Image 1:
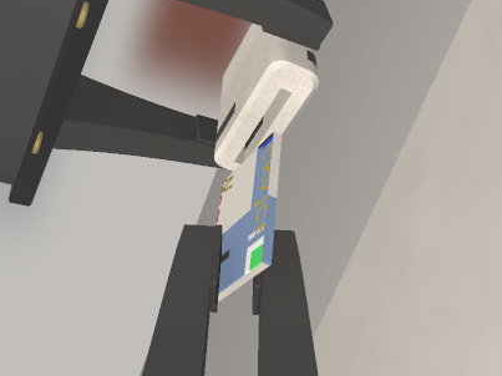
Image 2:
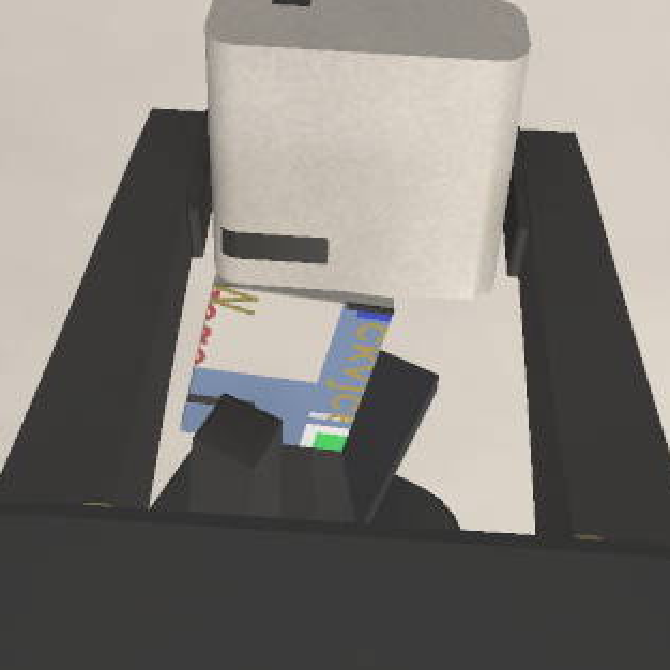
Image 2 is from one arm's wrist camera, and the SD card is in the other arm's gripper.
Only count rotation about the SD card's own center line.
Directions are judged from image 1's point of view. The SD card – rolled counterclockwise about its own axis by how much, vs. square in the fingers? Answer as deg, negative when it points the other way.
-27
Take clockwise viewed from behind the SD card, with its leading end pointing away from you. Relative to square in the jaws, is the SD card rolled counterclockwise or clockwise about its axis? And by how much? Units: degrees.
27 deg clockwise
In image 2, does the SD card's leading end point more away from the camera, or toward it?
toward
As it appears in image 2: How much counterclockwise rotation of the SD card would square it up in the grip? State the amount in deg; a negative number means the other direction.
-27
